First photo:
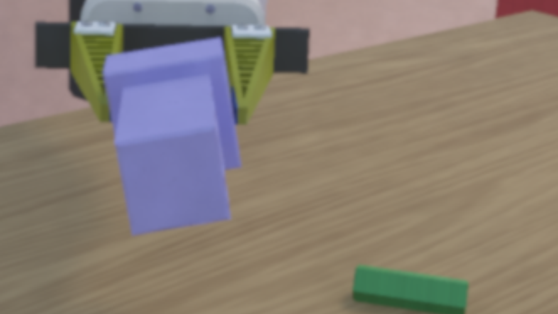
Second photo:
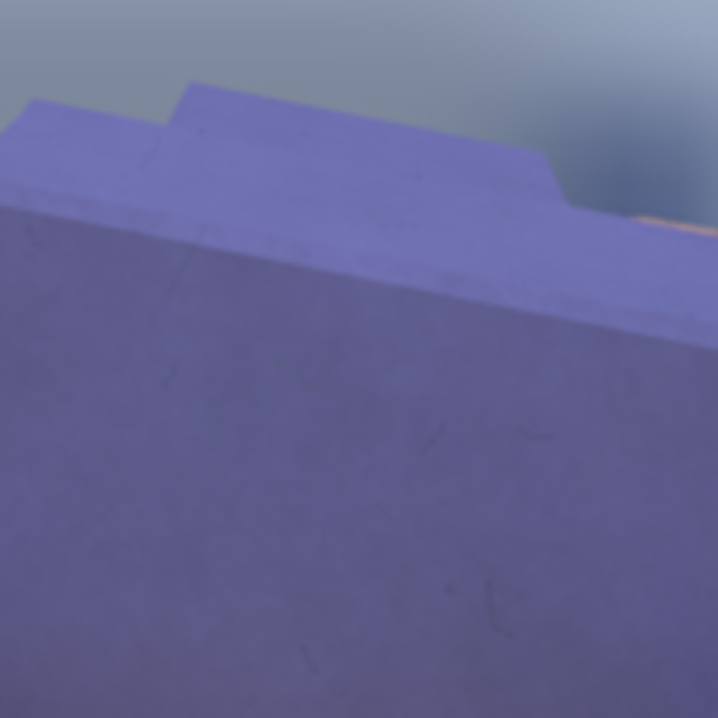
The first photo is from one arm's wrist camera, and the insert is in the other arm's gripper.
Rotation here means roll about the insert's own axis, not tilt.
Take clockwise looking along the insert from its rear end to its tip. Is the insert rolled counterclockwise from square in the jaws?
No
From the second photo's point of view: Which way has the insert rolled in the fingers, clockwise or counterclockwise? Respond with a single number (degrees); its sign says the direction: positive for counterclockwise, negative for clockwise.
-10.8
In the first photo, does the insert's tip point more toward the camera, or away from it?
Toward
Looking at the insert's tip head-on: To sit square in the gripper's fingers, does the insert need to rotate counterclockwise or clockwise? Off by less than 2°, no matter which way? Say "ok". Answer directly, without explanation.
Clockwise
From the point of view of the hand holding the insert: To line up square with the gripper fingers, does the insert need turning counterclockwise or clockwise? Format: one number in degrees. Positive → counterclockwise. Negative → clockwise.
+10.8
